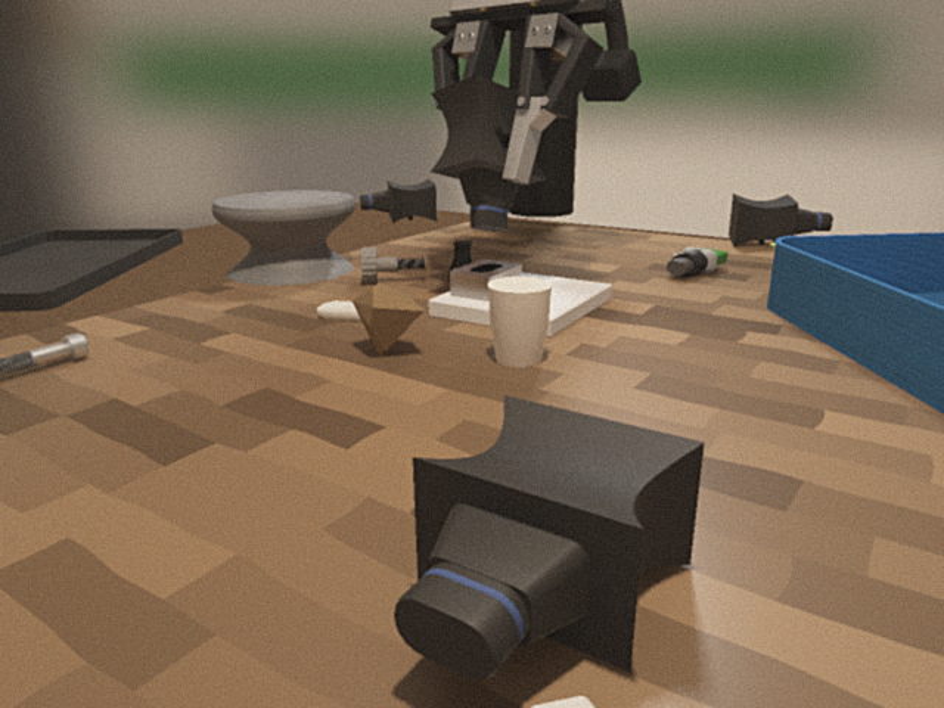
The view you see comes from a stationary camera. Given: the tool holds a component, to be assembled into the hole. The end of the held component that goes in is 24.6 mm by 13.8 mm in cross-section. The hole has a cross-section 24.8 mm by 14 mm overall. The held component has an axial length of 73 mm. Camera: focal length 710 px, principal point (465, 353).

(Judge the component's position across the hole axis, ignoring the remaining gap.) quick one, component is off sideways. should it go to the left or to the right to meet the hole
to the left
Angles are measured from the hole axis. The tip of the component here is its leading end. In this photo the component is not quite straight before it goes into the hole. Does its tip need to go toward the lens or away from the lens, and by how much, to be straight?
Away from the lens, 21°
